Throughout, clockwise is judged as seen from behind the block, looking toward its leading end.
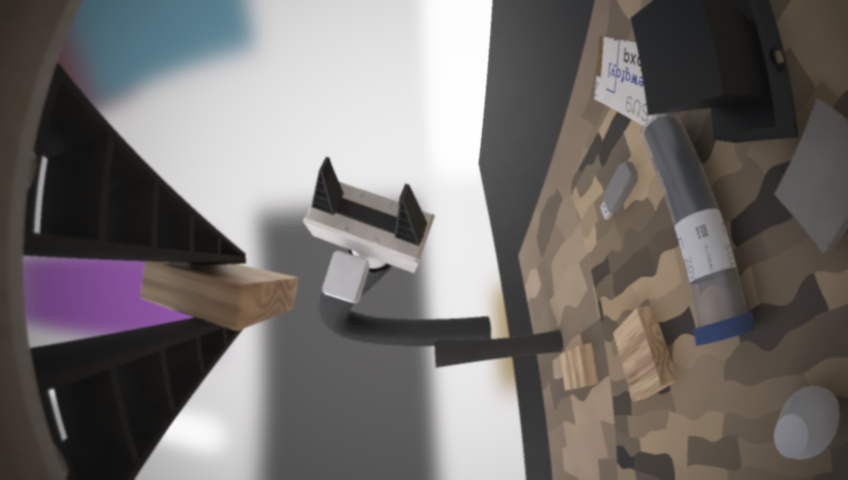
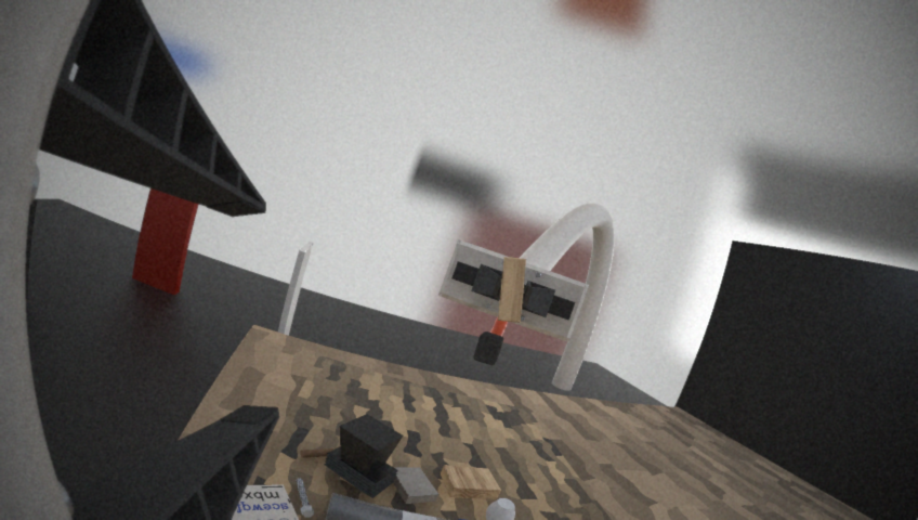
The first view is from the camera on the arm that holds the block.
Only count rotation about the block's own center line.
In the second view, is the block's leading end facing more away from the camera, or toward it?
Toward
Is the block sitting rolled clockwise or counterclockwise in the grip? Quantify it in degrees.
14° clockwise
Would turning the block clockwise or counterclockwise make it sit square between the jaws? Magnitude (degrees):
14° counterclockwise
